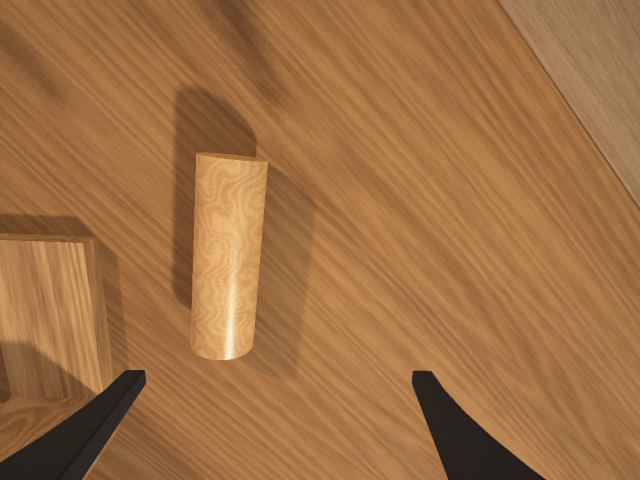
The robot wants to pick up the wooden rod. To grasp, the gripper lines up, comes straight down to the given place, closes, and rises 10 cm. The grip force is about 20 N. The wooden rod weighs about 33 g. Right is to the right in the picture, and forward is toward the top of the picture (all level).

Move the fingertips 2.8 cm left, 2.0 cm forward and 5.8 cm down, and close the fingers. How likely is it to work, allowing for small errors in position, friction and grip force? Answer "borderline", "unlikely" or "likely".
borderline
